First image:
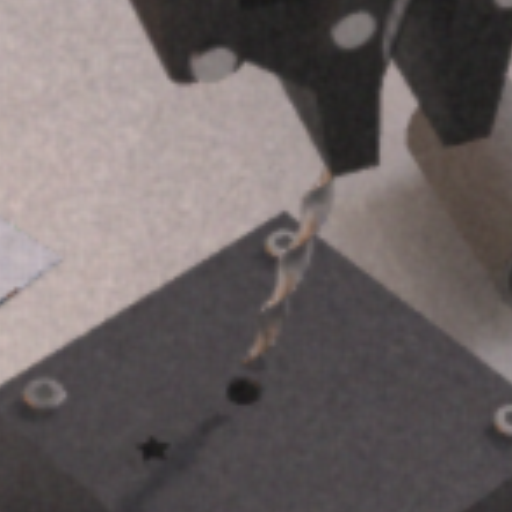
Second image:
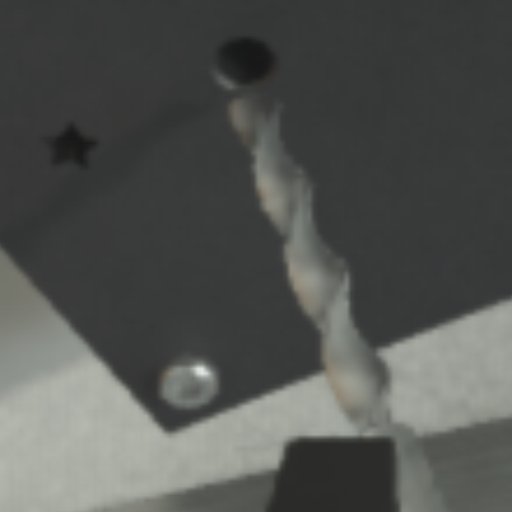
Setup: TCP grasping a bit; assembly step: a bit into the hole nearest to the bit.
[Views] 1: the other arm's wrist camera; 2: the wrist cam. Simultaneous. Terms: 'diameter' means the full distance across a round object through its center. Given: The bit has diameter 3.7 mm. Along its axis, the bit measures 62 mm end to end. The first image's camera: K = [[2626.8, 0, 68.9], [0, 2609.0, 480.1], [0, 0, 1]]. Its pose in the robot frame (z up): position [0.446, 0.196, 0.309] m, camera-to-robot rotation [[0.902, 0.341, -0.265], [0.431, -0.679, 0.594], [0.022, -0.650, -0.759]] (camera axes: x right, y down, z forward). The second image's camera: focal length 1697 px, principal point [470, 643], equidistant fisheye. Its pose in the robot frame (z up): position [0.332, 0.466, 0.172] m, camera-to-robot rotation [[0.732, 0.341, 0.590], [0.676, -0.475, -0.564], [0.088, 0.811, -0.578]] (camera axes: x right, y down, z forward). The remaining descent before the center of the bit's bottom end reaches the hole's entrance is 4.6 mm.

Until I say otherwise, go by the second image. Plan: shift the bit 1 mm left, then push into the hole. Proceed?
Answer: No. Tilt the bit's rear end 13 degrees left, pivoting on its leading end. Then make that move, and push it straight in.

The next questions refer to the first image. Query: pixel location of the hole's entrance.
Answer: [243, 390]

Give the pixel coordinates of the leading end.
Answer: [251, 366]

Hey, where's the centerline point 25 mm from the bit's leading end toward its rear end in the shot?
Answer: [311, 215]

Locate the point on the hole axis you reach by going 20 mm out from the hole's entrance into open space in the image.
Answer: [255, 278]

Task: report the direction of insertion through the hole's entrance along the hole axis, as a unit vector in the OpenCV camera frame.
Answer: [-0.02, 0.65, 0.76]

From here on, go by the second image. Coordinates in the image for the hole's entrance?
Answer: [244, 64]

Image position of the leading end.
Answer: [253, 104]

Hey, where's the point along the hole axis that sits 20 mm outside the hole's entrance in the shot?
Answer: [241, 242]

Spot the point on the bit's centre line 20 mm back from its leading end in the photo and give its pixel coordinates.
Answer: [322, 282]

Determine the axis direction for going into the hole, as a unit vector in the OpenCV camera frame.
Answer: [-0.09, -0.81, 0.58]

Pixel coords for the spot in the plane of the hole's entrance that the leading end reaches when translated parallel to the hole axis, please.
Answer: [253, 67]

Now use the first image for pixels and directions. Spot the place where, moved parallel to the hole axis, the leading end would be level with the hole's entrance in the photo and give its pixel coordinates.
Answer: [249, 391]

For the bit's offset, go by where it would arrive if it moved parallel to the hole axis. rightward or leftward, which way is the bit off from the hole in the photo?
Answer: rightward
